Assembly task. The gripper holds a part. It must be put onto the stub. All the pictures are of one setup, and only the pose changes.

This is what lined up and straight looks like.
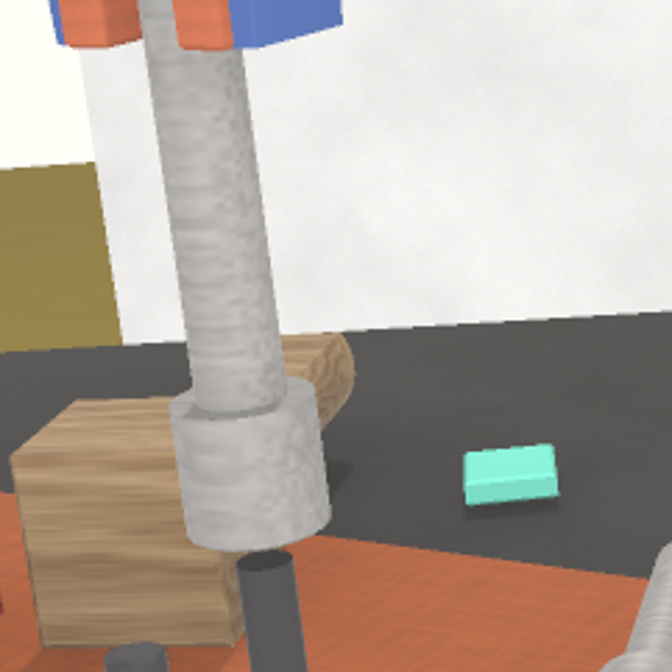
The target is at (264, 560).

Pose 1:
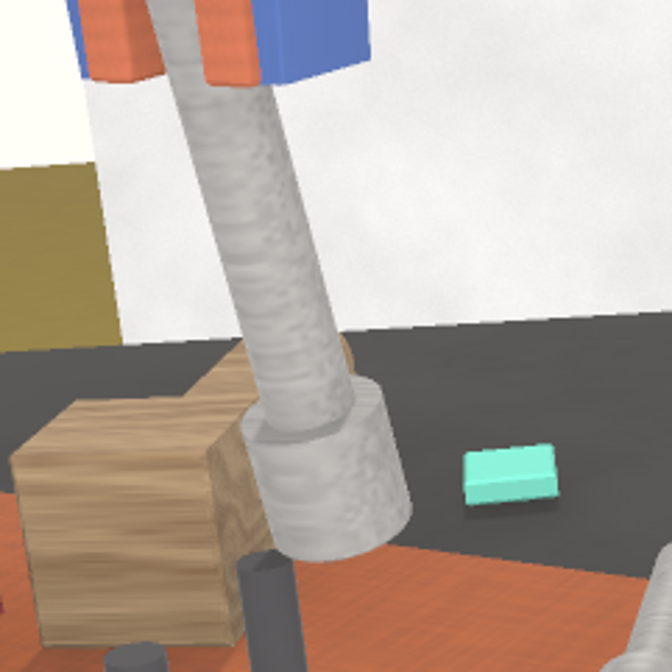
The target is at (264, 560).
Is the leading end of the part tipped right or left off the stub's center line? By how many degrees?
Right, 7°
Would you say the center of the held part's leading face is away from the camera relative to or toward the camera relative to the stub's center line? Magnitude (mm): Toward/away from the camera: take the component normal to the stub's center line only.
Away, 2.9 mm
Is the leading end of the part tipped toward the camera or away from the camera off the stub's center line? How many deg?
Away, 8°
